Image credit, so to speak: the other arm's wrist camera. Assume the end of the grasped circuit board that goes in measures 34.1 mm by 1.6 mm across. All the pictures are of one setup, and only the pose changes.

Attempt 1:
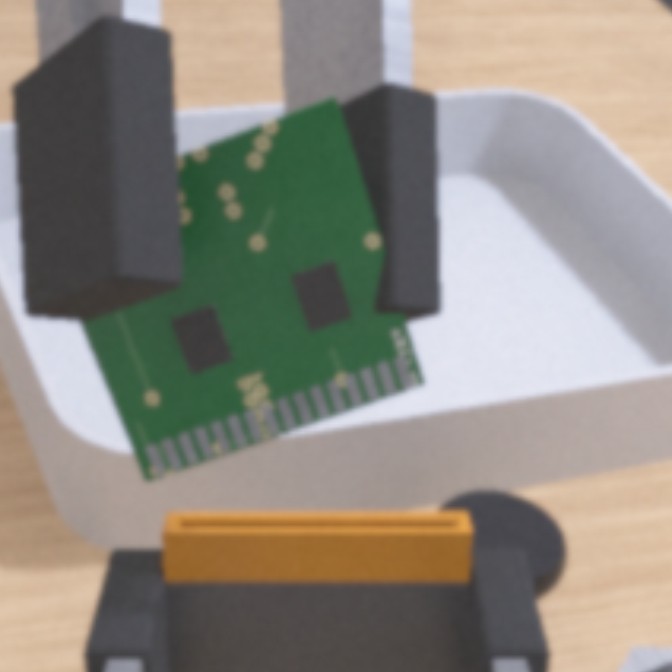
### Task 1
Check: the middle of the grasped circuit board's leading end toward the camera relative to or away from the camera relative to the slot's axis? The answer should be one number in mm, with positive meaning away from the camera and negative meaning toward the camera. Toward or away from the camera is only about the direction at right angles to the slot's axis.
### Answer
-9.1
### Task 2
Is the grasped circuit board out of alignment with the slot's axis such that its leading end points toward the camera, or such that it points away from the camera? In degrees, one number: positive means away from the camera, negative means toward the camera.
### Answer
-6.7
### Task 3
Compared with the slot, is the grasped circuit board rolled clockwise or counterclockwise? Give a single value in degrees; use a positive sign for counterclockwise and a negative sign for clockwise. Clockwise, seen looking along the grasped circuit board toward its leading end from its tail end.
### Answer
2.8
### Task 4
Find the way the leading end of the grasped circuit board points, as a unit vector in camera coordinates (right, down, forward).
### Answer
[0.33, 0.86, 0.38]
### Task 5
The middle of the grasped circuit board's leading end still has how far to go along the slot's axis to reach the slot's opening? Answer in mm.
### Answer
15.2 mm

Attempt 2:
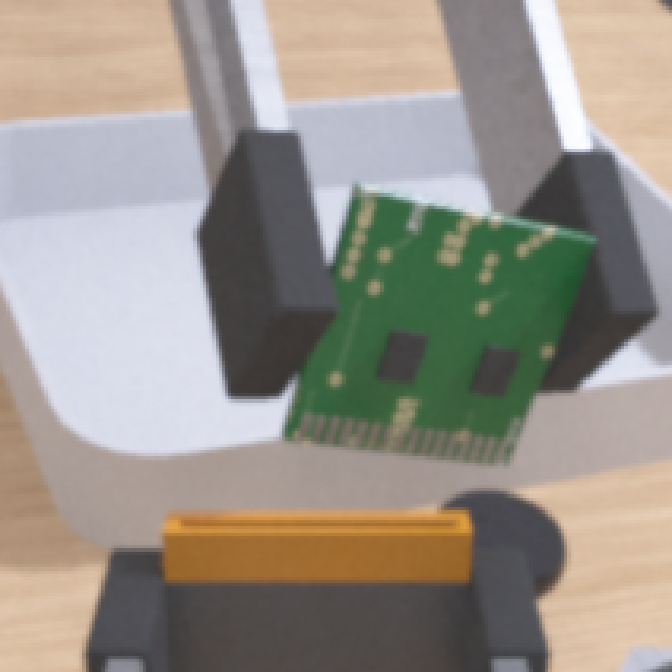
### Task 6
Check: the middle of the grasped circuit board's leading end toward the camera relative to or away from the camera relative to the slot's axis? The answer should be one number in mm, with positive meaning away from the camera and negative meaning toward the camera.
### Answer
9.9
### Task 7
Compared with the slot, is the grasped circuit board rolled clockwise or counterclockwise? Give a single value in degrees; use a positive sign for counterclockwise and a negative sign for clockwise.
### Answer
22.7
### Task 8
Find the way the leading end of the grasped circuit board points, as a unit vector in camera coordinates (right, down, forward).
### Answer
[-0.28, 0.83, 0.49]
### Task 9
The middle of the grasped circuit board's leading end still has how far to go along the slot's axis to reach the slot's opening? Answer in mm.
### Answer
5.7 mm

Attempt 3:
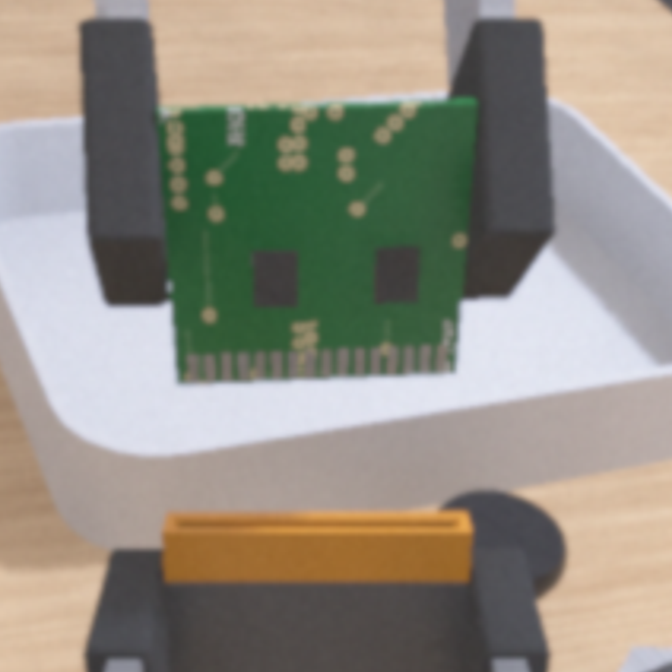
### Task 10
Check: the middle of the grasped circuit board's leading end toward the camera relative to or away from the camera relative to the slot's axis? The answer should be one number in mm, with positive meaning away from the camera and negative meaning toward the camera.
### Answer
2.5
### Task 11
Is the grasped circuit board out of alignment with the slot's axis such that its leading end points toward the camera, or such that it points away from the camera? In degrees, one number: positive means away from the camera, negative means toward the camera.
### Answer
8.9
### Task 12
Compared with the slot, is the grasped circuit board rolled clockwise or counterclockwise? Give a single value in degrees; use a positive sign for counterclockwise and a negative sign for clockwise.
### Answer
5.5
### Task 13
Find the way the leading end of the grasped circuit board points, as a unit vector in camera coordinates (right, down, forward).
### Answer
[0.00, 0.78, 0.63]
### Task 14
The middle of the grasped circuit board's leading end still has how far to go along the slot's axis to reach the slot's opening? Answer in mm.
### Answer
18.0 mm

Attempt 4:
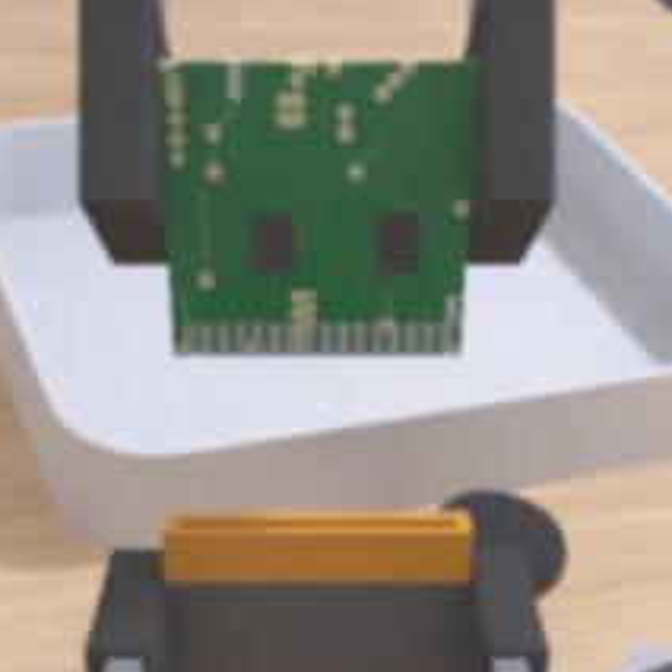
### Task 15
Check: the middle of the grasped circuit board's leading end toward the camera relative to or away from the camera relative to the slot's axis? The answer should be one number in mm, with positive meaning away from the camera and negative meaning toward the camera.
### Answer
0.0
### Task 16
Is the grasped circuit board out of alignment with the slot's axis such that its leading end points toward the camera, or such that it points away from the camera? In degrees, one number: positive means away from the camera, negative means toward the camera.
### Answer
0.0
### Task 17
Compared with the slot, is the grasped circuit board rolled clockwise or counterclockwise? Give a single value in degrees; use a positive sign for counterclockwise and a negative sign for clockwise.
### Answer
0.0
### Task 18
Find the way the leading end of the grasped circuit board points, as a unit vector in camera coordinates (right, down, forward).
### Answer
[0.00, 0.86, 0.50]
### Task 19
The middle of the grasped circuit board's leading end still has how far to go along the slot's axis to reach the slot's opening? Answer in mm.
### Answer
21.6 mm

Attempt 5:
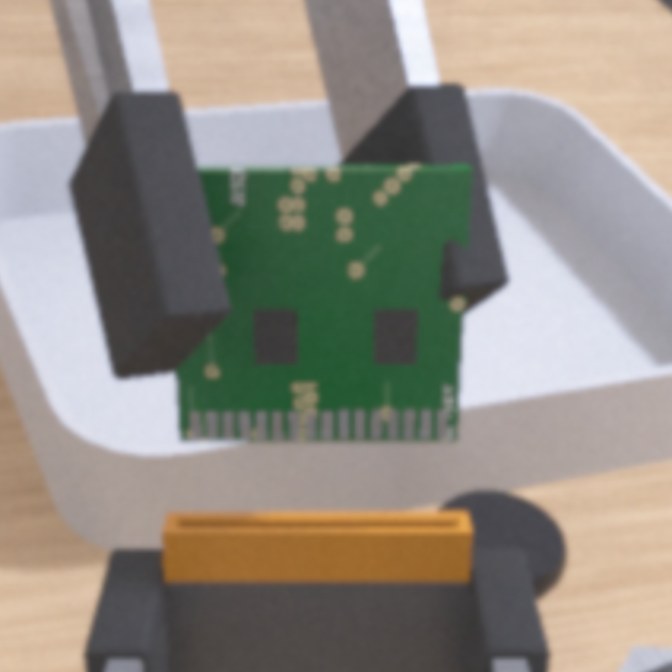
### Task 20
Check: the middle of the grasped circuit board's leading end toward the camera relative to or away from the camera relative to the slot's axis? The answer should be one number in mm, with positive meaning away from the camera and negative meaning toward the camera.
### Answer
0.0
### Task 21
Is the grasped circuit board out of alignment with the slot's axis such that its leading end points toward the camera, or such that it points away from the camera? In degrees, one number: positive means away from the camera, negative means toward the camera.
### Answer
-0.3
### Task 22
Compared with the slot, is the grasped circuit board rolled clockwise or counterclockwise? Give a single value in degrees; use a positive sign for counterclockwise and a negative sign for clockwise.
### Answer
0.0
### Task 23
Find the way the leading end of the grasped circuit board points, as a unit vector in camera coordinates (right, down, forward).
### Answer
[0.00, 0.87, 0.50]
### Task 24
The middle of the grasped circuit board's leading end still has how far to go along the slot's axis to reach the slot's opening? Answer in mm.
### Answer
10.9 mm

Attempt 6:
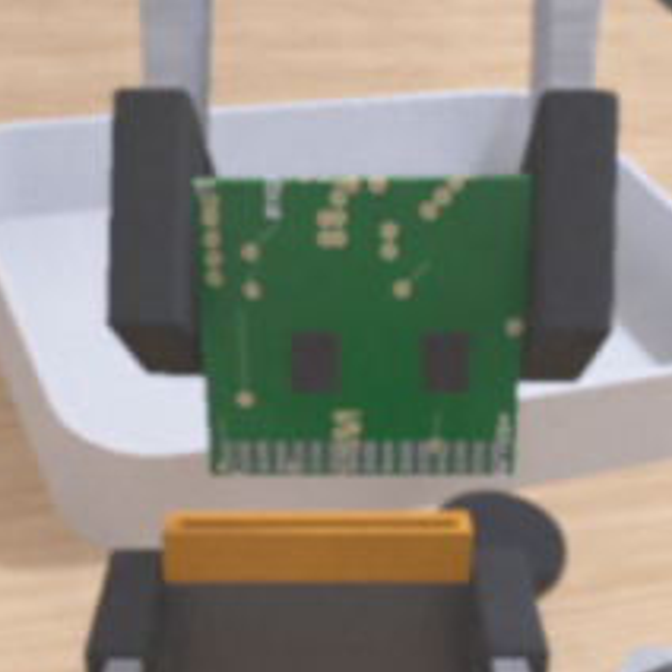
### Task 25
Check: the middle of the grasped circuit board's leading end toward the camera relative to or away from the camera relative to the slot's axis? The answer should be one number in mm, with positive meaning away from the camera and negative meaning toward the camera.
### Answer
-13.8
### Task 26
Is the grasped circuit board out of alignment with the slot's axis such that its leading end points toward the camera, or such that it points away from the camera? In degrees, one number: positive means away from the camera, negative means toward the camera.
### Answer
-0.5
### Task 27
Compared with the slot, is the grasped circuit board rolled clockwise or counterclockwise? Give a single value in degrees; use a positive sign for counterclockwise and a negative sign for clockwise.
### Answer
-3.4
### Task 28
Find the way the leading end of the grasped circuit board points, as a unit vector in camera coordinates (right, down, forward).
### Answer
[0.02, 0.87, 0.49]
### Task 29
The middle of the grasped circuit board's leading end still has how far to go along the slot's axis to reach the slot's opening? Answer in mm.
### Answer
12.1 mm
